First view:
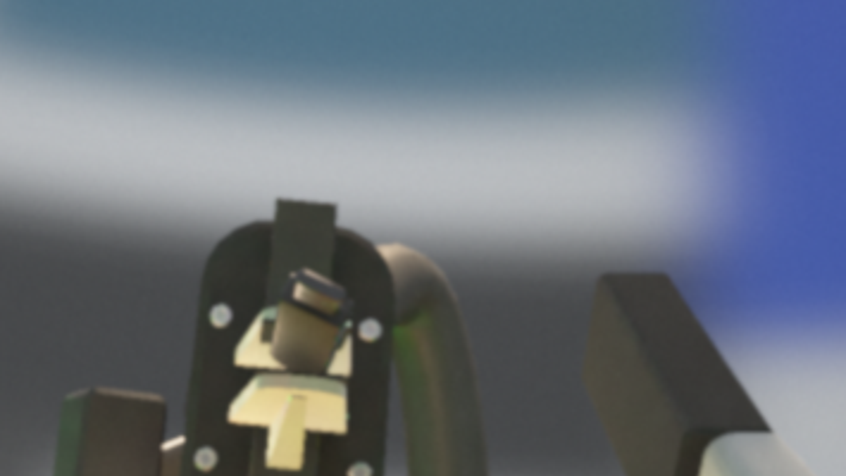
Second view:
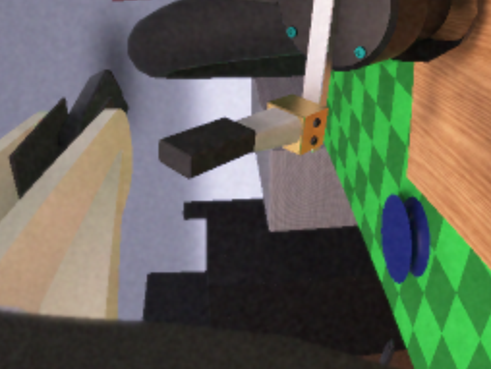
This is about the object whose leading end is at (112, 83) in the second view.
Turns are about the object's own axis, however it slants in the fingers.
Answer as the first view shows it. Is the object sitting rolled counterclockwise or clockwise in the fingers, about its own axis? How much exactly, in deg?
Clockwise, 22 degrees
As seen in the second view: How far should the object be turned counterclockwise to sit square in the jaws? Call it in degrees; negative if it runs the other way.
-22
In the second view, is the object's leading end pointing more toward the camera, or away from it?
Away
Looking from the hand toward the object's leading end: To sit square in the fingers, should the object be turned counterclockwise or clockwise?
Clockwise
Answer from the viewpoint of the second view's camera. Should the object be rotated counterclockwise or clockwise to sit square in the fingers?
Clockwise
